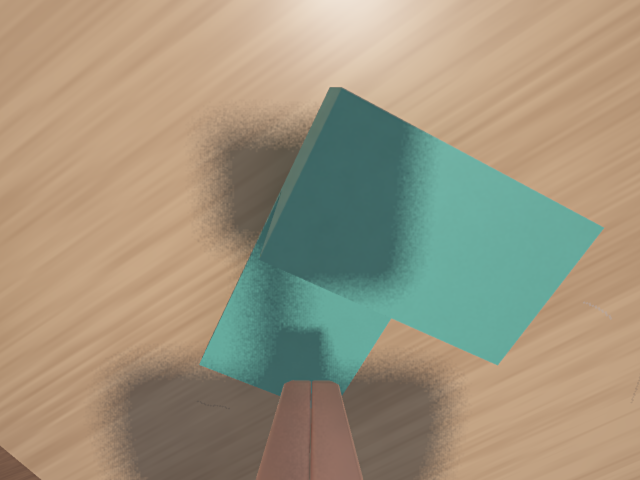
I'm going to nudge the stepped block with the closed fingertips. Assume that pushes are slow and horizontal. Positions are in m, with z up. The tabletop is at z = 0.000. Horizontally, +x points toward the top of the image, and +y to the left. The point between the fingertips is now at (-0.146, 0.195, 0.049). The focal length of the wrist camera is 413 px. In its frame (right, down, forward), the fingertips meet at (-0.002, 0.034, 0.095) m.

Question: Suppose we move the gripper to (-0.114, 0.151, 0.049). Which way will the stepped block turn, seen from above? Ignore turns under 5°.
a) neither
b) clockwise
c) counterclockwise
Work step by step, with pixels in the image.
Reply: The push goes from (311, 387) to (526, 258).
In the image, it goes mostly right.
The center of mass is at (365, 235). Projected to the push's height, it's at (378, 277).
The push's line passes below the center of mass.
Pushing right, below the center of mass, turns it counterclockwise.
Answer: c
